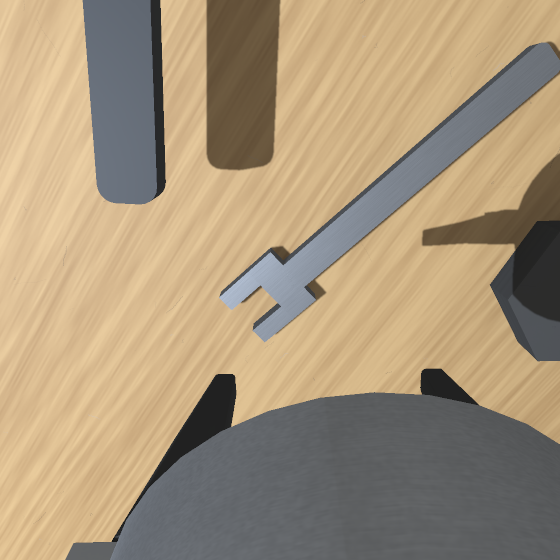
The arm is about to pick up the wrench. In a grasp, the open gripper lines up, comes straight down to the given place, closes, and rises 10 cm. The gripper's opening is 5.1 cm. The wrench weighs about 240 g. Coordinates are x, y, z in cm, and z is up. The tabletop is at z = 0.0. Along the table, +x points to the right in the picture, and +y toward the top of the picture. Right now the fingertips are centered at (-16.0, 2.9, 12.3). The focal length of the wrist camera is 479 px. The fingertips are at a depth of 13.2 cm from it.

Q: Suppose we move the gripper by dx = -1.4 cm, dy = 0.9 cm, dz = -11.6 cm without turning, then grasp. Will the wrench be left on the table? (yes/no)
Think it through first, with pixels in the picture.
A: Open fingertips: (228, 244) and (331, 241)
Their height above the table: 0.7 cm
Way in: a finger hits the wrench at (331, 247).
Answer: yes

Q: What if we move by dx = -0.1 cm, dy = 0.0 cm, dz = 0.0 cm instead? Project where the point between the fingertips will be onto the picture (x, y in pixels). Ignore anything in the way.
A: (325, 382)

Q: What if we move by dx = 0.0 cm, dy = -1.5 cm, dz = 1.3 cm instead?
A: (330, 460)

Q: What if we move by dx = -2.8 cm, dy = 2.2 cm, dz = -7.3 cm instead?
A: (243, 238)

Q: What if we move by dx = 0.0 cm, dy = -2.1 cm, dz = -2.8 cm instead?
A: (318, 393)

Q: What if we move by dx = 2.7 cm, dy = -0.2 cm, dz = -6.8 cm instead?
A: (379, 299)

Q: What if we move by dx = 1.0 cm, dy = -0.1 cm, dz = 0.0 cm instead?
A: (363, 385)

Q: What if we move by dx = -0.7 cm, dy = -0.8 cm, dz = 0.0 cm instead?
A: (300, 407)
